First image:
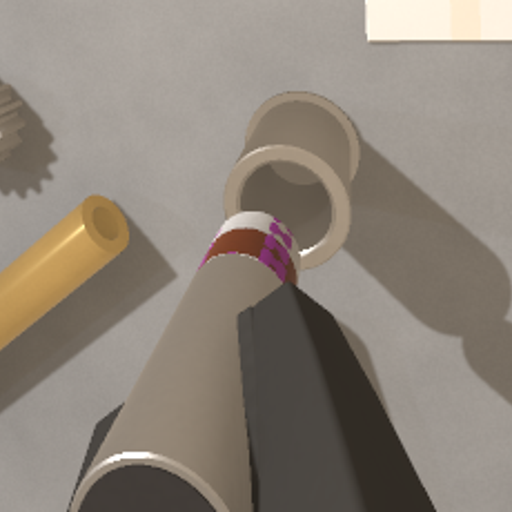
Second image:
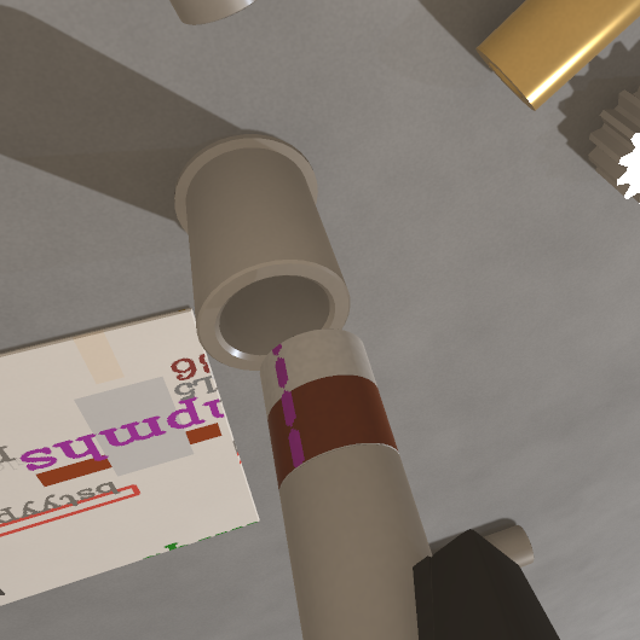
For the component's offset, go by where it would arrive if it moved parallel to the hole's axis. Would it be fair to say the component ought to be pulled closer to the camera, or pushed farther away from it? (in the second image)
pushed
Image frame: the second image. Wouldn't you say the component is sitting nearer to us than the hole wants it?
Yes
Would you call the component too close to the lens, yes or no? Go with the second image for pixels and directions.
Yes
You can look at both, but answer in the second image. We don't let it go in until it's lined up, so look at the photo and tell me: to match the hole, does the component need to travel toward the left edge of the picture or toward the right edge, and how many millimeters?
Toward the left edge, 3.5 mm
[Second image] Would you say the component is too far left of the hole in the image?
No
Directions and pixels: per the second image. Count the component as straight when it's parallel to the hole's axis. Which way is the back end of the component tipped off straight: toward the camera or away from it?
The back end is tipped away from the camera.
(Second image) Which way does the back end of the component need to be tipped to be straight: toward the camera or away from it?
The back end needs to be tipped toward the camera.
